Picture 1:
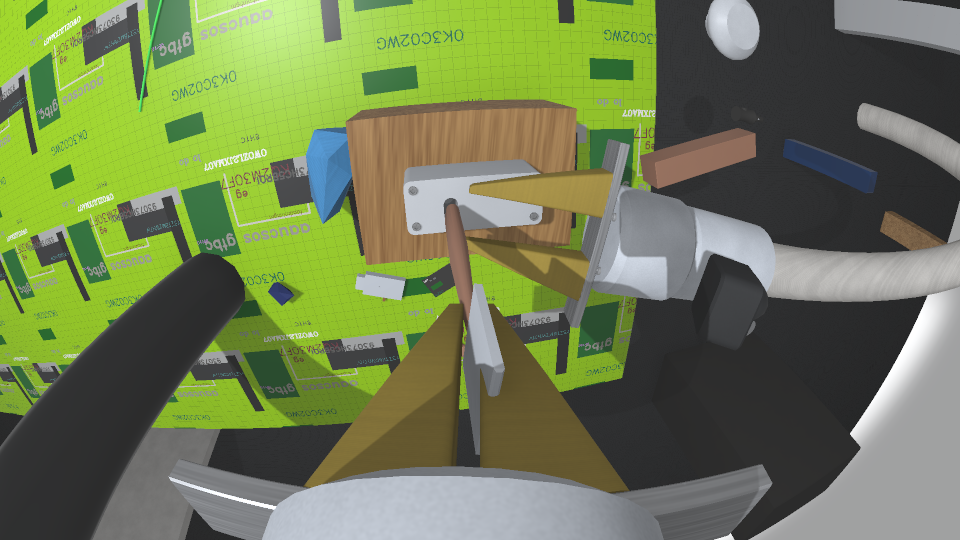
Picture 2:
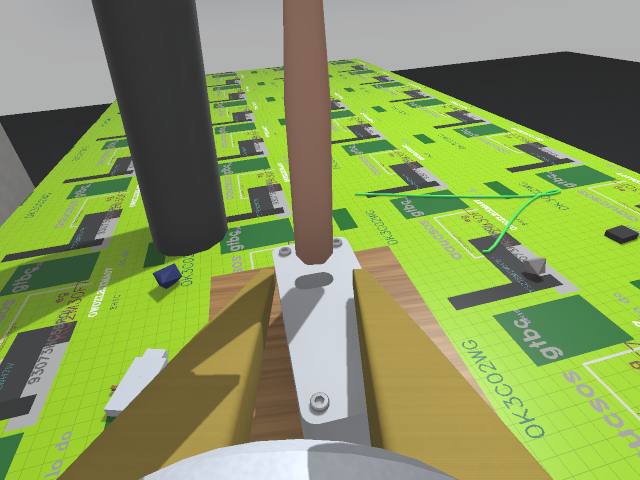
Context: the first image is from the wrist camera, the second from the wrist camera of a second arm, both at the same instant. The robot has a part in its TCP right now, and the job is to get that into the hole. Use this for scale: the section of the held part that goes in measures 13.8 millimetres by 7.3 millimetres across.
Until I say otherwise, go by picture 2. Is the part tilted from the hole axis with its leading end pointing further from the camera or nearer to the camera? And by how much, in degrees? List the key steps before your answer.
If it were straight, the part would be seen about 53° from end-on
It's seen about 55° from end-on
Its back end leans 55 - 53 = 2° further from the camera, so its leading end points nearer to the camera
Answer: nearer, 2 degrees

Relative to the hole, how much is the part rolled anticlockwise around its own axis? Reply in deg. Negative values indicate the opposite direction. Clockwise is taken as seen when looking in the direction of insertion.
-10

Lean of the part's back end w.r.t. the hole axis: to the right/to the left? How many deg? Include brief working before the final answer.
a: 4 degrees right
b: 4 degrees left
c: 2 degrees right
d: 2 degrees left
Leading end at [314, 261]
50 mm back along its center line: [308, 126]
If it were straight, that would be at [303, 128]
The difference has a component of 5.7 px to the right
At about 3.31 px/mm, that's 5.7 / 3.31 = 1.7 mm
Its back end leans asin(1.7 / 50) = 2° that way, so its leading end points to the left
Answer: c

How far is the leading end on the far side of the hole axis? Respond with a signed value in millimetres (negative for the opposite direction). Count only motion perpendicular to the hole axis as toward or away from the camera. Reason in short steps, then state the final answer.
Picture 2: leading end at [314, 261], hole at [313, 280]
Picture 1: leading end at [451, 213], hole at [451, 210]
Let g be the gap along the axis, d the offset away from picture 2's camera, and s the offset to the right in picture 2
s ≈ 0.9 mm
In picture 2 it looks 7.1 mm out along the axis: 0.77 g + 0.64 d = 7.1
In picture 1 it looks -0.3 mm across the axis (right is positive): -0.95 d + 0.32 s = -0.3
Solving: g = 8.7 mm, d = 0.6 mm
Answer: 0.6

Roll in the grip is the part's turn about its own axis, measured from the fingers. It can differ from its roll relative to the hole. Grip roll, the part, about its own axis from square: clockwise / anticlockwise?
clockwise
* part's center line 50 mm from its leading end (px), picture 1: [457, 247]
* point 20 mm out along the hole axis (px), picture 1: [454, 222]
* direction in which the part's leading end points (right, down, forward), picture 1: [-0.12, -0.44, 0.89]
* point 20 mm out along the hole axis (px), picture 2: [309, 237]
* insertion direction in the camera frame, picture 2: [0.06, 0.83, 0.55]
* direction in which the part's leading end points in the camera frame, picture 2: [0.03, 0.86, 0.52]
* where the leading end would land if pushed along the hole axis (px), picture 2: [316, 279]
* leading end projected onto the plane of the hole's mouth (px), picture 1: [450, 208]
